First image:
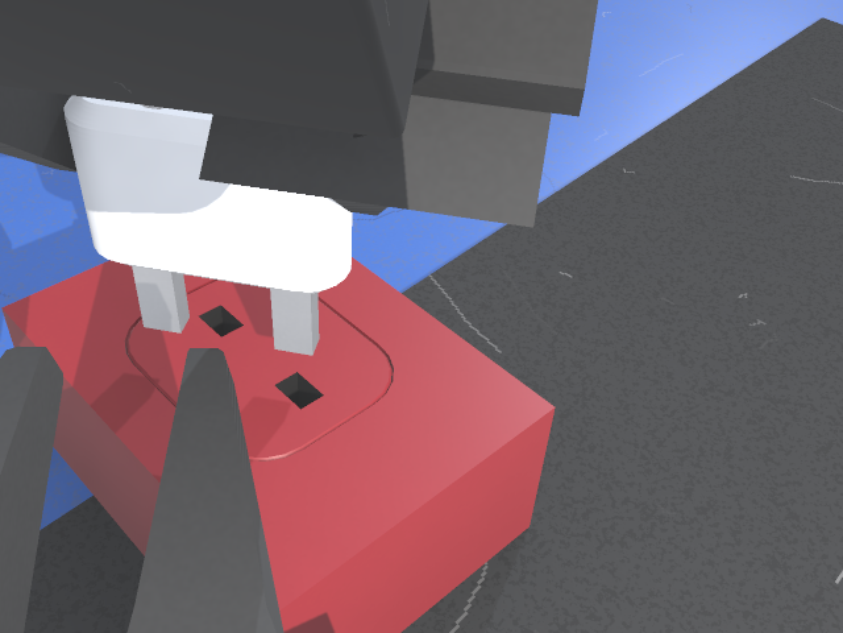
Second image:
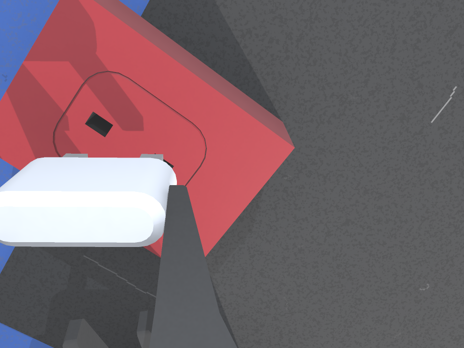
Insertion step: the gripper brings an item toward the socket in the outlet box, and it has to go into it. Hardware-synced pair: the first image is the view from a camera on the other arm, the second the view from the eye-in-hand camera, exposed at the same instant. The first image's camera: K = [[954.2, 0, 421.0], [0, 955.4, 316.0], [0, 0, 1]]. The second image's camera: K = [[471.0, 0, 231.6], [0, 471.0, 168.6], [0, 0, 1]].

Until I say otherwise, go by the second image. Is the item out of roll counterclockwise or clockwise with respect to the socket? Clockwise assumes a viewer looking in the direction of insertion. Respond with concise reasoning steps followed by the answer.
Across its leading end, its midline runs from (67, 159) to (163, 160)
Matched to the socket, that would run from (73, 132) to (155, 186)
So it's rolled about 36° counterclockwise
Final answer: Counterclockwise
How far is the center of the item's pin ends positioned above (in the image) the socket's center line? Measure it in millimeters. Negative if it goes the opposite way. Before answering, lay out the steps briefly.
Leading end at (115, 159), socket at (130, 145)
Gap along the axis ≈ 6.0 mm
Pushed straight in, it lands at (119, 153)
Its miss has a component of 8.1 px down in the image
Scale that way ≈ 3.14 px/mm
Offset = 8.1 / 3.14 = 2.6 mm
Final answer: -2.6
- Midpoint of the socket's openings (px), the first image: (258, 354)
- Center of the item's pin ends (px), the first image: (231, 335)
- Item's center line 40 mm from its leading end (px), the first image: (207, 118)
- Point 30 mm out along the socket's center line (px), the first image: (246, 208)
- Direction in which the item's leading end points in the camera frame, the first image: [-0.05, 0.74, 0.67]
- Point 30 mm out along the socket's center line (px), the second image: (106, 180)
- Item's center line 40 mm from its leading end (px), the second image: (74, 219)
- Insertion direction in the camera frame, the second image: [-0.01, -0.34, 0.94]
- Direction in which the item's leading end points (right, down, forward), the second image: [-0.01, -0.34, 0.94]
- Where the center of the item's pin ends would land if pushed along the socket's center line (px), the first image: (234, 361)
